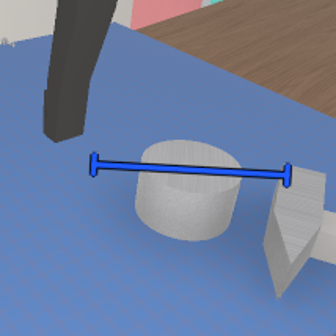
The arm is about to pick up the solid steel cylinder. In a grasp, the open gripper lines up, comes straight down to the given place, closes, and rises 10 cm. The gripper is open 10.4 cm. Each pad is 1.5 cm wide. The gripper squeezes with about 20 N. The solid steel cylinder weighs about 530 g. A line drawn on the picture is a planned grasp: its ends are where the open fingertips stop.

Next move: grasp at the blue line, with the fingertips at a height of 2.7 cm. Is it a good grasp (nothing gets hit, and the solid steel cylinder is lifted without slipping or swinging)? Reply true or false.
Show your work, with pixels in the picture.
Open fingertips: (93, 164) and (287, 175)
Way in: clear.
The fingers overlap it by 0.4 cm from their tips.
Width at the pads: 5.2 cm
Once gripped, the pads press on it head-on.
Weight: about 530 g
Center of mass: (186, 188), 0.1 cm horizontally from the middle of where it's gripped
The pads can hold that.
Answer: true
